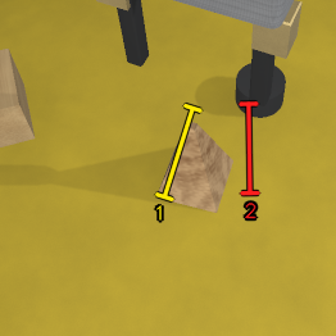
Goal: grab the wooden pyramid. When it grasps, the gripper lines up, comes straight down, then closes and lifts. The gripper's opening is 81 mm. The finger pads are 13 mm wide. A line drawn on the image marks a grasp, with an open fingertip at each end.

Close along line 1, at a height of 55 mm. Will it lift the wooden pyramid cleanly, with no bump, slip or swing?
Yes.
